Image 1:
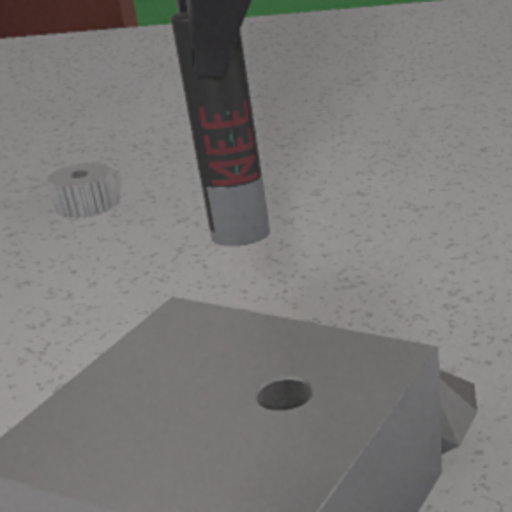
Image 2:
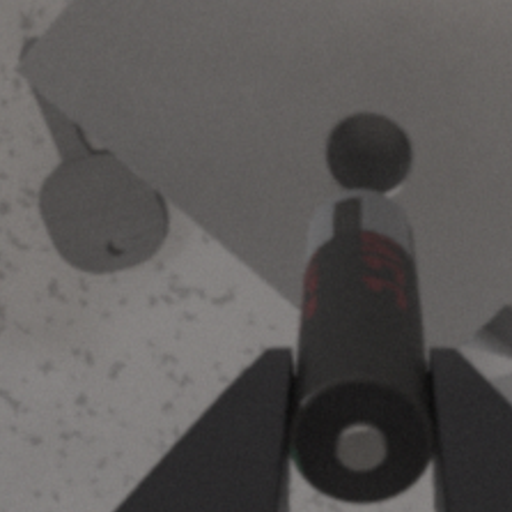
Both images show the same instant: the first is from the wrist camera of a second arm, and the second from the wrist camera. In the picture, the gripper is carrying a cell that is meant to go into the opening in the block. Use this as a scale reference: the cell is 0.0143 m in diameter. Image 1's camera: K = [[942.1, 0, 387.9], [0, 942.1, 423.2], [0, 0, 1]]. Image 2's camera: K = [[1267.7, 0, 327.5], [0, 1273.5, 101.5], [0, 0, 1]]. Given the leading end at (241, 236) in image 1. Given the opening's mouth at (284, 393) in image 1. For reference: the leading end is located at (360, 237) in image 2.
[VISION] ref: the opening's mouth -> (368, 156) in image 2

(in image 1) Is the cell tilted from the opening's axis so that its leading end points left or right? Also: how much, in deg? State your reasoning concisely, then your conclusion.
Leading end at (241, 236)
30 mm back along its center line: (219, 108)
If it were straight, that would be at (221, 112)
The difference has a component of 0.9 px left
At about 4.53 px/mm, that's 0.9 / 4.53 = 0.2 mm
Its back end leans asin(0.2 / 30) = 0° that way
Final answer: 0°
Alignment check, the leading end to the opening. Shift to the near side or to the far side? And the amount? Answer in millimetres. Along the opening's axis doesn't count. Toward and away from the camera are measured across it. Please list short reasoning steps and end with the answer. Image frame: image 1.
Image 1: leading end at (241, 236), opening at (284, 393)
Image 2: leading end at (360, 237), opening at (368, 156)
Let g be the gap along the axis, d the offset away from image 1's camera, and s the offset to the right in image 1
s ≈ -4.7 mm
In image 1 it looks 38.7 mm out along the axis: 0.83 g + 0.56 d + 0.01 s = 38.7
In image 2 it looks 1.8 mm across the axis (right is positive): 0.99 d + 0.12 s = 1.8
Solving: g = 45.1 mm, d = 2.4 mm
Final answer: near side, 2.4 mm
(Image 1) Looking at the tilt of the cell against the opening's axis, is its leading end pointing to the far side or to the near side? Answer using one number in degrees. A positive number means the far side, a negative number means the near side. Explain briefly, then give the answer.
Leading end at (241, 236)
30 mm back along its center line: (219, 108)
If it were straight, that would be at (221, 112)
The difference has a component of 4.1 px to the far side
At about 1.43 px/mm, that's 4.1 / 1.43 = 2.9 mm
Its back end leans asin(2.9 / 30) = 6° that way, so its leading end points to the near side
Final answer: -6
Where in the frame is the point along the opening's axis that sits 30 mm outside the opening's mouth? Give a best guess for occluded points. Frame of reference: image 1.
(269, 294)
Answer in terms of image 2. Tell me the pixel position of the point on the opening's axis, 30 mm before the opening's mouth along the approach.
(350, 224)
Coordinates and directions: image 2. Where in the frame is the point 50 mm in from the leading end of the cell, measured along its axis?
(361, 443)
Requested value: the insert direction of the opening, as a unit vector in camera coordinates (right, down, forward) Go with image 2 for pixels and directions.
[0.12, -0.29, 0.95]
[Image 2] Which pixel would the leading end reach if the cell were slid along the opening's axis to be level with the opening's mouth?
(385, 132)
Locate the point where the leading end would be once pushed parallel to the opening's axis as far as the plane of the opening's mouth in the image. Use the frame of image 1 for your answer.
(265, 390)
